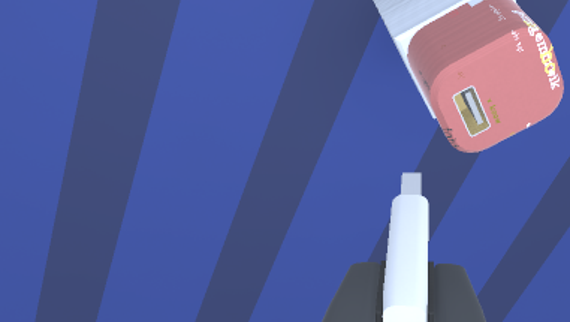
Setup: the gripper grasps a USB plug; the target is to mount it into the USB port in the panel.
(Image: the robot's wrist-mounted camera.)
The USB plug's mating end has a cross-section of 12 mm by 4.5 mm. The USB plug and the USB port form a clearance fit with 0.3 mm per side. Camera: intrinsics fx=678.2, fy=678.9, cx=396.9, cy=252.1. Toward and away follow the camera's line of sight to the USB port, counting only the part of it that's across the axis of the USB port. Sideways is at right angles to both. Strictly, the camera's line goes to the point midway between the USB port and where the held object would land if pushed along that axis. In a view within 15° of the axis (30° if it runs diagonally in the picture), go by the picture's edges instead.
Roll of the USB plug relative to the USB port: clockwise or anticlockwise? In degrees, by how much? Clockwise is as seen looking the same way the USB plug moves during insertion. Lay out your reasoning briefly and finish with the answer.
Across its leading end, its midline runs from (402, 194) to (420, 194)
Matched to the USB port, that would run from (403, 198) to (420, 191)
So it's rolled about 25° clockwise
Answer: Clockwise, 25°

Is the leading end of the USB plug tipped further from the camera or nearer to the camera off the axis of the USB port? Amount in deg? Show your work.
Leading end at (411, 194)
30 mm back along its center line: (407, 266)
If it were straight, that would be at (445, 277)
The difference has a component of 22.3 px nearer to the camera
At about 3.52 px/mm, that's 22.3 / 3.52 = 6.3 mm
Its back end leans asin(6.3 / 30) = 12° that way, so its leading end points further from the camera
Answer: Further, 12°

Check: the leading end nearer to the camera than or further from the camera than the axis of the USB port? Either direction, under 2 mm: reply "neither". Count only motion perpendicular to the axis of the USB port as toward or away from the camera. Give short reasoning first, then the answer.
Leading end at (411, 194), USB port at (471, 111)
Gap along the axis ≈ 8.9 mm
Pushed straight in, it lands at (403, 174)
Its miss has a component of 23.4 px further from the camera
Scale that way ≈ 3.38 px/mm
Offset = 23.4 / 3.38 = 6.9 mm
Answer: Further

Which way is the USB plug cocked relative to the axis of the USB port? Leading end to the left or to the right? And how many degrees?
Right, 11°

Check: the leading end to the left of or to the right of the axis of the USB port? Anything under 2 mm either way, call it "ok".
Left

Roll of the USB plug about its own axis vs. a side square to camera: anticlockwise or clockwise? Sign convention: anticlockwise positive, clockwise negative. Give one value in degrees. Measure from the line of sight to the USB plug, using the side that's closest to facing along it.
+2
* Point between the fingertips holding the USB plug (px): (407, 272)
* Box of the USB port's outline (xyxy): [453, 86, 489, 136]
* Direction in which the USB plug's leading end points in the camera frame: [0.04, -0.56, 0.83]
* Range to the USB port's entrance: 16.7 cm
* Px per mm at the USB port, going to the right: 4.2
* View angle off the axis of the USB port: 34°
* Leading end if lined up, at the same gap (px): (483, 130)
